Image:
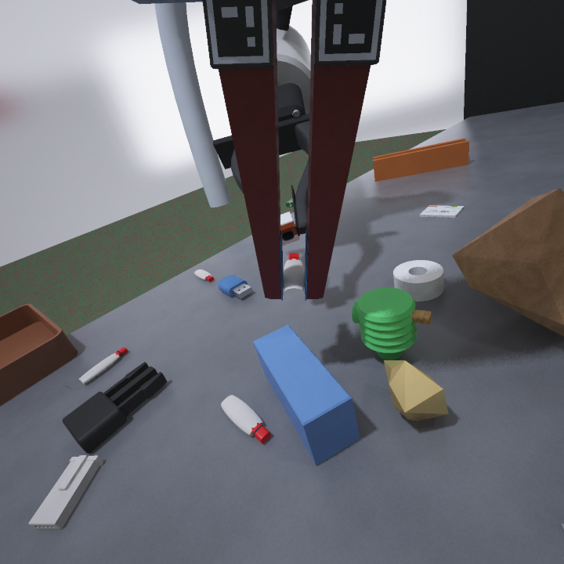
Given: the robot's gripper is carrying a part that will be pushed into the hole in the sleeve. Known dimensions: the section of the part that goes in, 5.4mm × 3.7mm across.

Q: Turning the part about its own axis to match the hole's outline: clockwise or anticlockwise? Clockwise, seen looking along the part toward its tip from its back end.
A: anticlockwise
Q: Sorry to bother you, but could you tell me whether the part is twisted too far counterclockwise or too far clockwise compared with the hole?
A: Clockwise
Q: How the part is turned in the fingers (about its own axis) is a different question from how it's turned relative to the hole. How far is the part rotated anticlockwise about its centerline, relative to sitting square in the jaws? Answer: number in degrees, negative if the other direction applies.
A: 0.0
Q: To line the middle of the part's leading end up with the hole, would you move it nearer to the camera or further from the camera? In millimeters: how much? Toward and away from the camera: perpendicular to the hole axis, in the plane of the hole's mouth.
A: 3.8 mm nearer
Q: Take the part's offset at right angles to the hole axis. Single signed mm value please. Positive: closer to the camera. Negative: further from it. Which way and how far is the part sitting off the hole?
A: -3.8
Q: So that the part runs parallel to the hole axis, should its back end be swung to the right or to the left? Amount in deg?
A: 7.9° right
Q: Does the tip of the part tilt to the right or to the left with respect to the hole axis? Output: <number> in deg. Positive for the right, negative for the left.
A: 7.9
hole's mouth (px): [288, 236]
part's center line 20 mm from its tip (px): [293, 276]
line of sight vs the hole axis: 23.6°
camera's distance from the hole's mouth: 17.2 cm
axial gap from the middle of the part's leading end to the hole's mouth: 17.4 mm
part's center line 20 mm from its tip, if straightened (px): [299, 275]
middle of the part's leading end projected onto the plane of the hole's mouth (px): [289, 242]
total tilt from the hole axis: 7.9°
